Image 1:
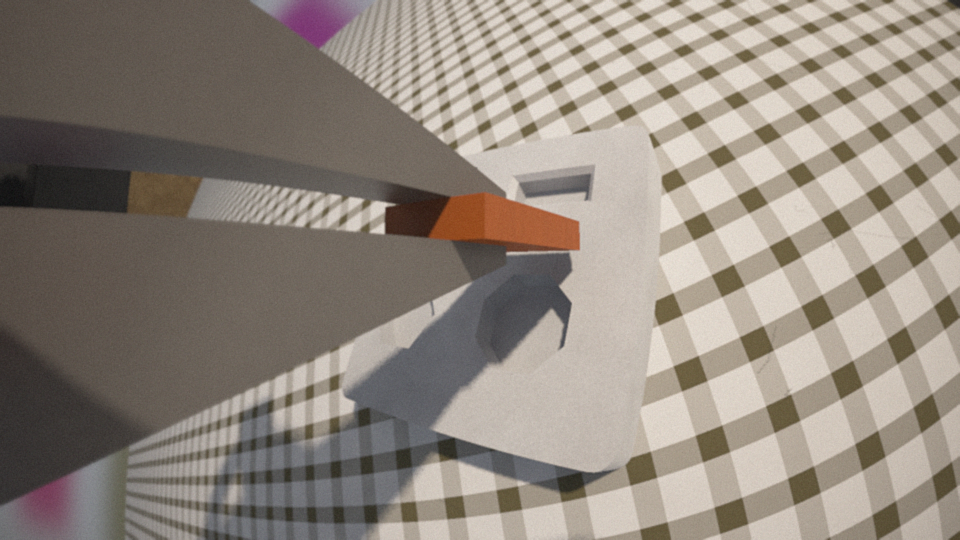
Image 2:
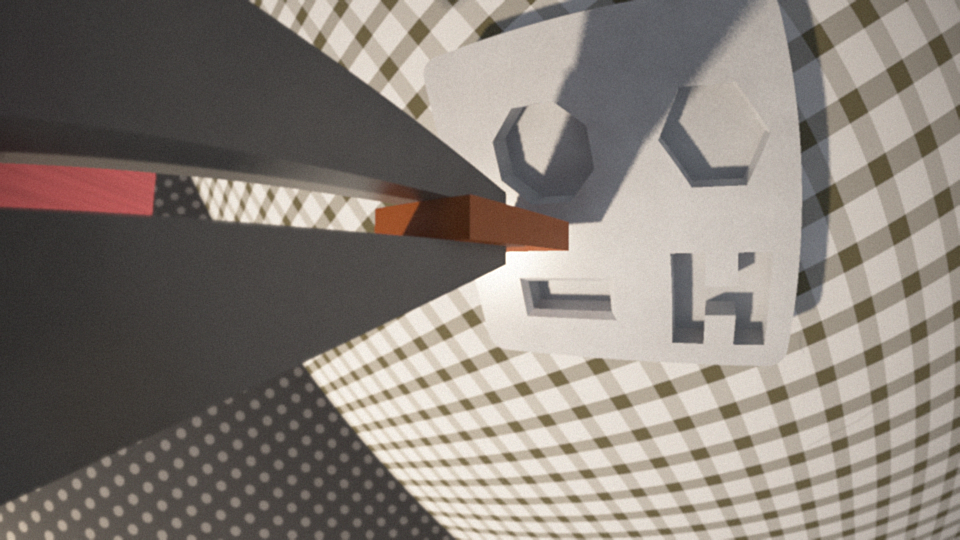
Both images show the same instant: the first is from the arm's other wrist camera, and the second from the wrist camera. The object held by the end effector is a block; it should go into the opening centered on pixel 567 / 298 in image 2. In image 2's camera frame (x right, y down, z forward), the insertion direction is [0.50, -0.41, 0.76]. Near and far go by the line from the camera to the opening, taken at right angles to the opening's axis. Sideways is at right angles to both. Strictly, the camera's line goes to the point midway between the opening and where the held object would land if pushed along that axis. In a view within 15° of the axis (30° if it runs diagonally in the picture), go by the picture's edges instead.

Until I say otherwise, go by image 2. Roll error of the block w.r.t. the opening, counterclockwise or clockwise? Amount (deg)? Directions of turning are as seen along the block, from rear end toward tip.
0 deg
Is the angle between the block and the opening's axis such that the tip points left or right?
right
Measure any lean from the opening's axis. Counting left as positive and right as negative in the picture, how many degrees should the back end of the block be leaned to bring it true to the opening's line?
-18°
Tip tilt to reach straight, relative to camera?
17° toward the camera.
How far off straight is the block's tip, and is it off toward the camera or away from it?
17°, away from the camera
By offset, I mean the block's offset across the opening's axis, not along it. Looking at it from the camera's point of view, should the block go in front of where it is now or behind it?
behind
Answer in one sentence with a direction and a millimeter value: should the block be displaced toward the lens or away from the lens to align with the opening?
It should be displaced 12 mm away from the lens.
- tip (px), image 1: [538, 237]
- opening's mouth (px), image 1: [548, 187]
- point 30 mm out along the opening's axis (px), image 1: [497, 119]
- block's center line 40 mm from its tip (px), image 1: [432, 221]
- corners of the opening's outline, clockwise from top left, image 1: [515, 179], [589, 169], [585, 197], [509, 204]
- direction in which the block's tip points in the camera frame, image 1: [0.57, 0.00, 0.82]
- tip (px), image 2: [528, 238]
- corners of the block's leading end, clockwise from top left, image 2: [492, 226], [568, 222], [569, 250], [492, 252]
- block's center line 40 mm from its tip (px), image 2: [420, 222]
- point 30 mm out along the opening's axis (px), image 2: [525, 360]
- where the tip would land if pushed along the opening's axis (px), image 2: [539, 228]
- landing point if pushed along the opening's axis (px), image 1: [550, 251]
